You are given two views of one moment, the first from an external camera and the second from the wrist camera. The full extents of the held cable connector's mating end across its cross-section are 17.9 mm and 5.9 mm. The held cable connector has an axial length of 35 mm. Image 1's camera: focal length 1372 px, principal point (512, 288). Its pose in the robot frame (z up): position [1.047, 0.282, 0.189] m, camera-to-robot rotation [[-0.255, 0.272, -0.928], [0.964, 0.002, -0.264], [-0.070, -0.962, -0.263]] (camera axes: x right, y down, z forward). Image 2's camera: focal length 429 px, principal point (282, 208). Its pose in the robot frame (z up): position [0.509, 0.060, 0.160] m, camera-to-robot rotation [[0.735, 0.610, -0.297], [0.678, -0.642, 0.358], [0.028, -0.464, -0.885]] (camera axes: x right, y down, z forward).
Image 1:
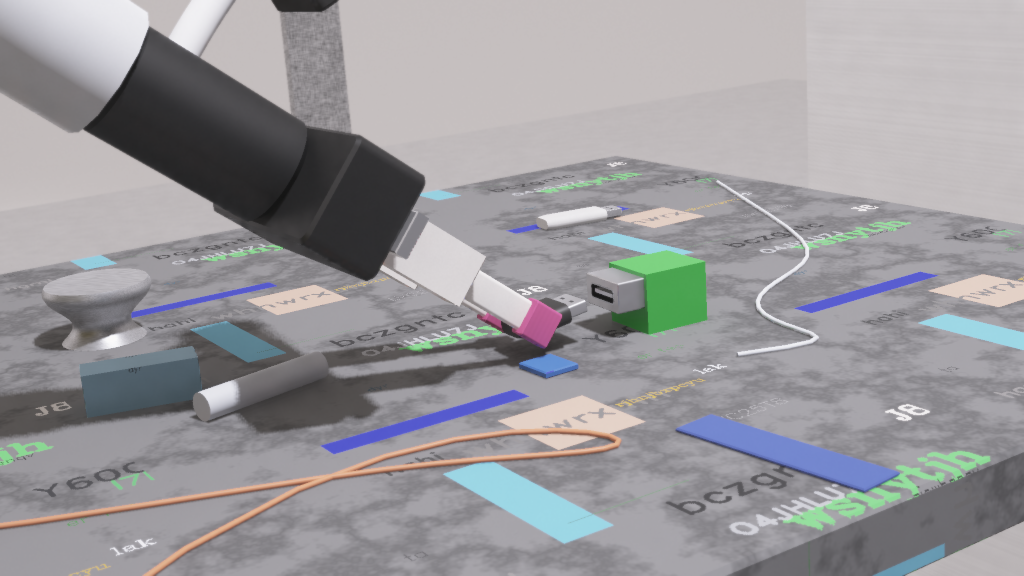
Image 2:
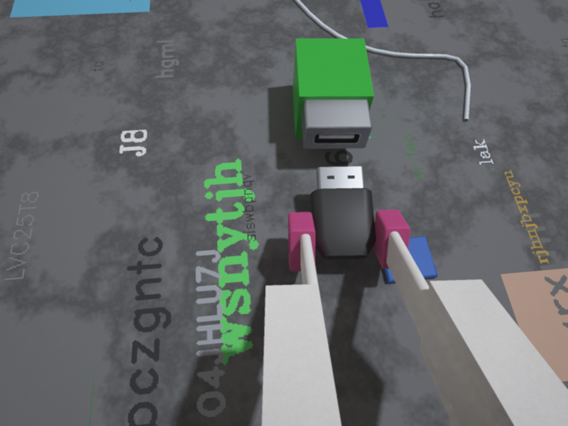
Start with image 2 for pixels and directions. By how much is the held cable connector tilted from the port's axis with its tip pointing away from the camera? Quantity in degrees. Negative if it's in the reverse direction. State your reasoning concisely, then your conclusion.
If it were straight, the held cable connector would be seen about 58° from end-on
It's seen about 66° from end-on
Its rear end leans 66 - 58 = 8° further from the camera, so its tip points nearer to the camera
So: -8

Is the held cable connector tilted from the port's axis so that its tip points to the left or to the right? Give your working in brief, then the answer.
Tip at (339, 169)
30 mm back along its center line: (344, 243)
If it were straight, that would be at (346, 239)
The difference has a component of 3.0 px to the left
At about 2.75 px/mm, that's 3.0 / 2.75 = 1.1 mm
Its rear end leans asin(1.1 / 30) = 2° that way, so its tip points to the right
So: Right

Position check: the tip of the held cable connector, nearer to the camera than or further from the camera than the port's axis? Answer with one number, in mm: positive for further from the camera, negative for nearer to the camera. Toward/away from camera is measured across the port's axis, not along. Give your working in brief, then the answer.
Image 2: tip at (339, 169), port at (336, 138)
Image 1: tip at (576, 302), port at (602, 293)
Let g be the gap along the axis, d the offset away from image 2's camera, and s the offset to the right in image 2
s ≈ -0.3 mm
In image 2 it looks 12.1 mm out along the axis: 0.81 g + 0.59 d = 12.1
In image 1 it looks 1.4 mm across the axis (down is positive): 0.99 d + 0.12 s = 1.4
Solving: g = 13.9 mm, d = 1.5 mm
So: 1.5

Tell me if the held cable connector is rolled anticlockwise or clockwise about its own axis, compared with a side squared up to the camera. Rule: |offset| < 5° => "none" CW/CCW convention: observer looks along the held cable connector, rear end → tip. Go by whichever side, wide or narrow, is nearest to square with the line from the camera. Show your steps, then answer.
Across its tip, its midline runs from (316, 169) to (361, 169)
Square to the camera, that would run from (316, 171) to (362, 167)
So it's rolled about 9° clockwise
So: Clockwise
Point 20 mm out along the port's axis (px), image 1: (564, 301)
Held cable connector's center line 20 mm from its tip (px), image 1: (539, 317)
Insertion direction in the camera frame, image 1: [0.87, -0.19, 0.46]
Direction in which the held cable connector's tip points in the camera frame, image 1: [0.85, -0.33, 0.41]
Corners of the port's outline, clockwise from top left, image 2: (315, 134), (360, 133), (357, 143), (313, 143)
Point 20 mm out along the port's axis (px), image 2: (341, 180)
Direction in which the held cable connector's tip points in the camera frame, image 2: [-0.02, -0.95, 0.32]
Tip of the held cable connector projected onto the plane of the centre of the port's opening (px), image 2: (336, 140)
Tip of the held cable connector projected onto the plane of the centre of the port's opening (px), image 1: (602, 296)
